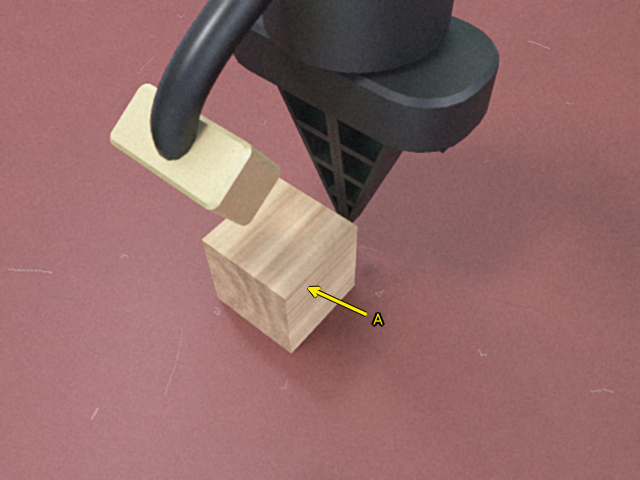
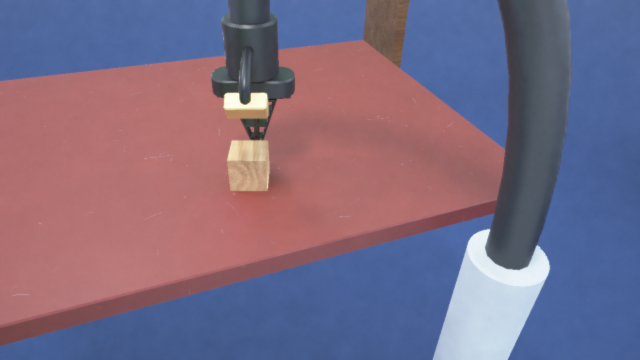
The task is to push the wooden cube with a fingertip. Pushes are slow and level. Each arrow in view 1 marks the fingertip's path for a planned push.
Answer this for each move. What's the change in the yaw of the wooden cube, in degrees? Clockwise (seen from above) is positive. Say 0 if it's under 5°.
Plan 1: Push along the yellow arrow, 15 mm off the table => 0
